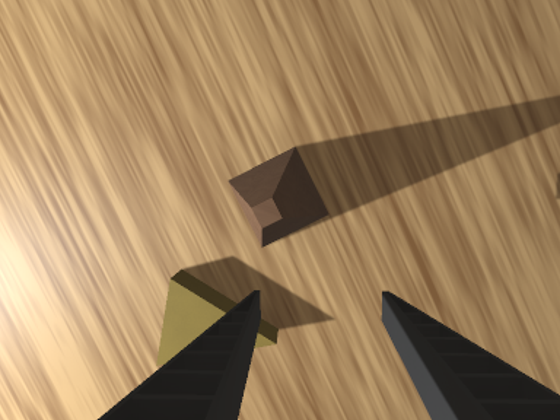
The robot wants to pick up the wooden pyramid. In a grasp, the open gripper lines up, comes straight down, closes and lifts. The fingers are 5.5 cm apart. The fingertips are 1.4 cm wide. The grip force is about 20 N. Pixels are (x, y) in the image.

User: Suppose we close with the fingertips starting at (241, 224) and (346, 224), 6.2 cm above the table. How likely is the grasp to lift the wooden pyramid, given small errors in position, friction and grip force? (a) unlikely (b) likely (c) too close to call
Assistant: c
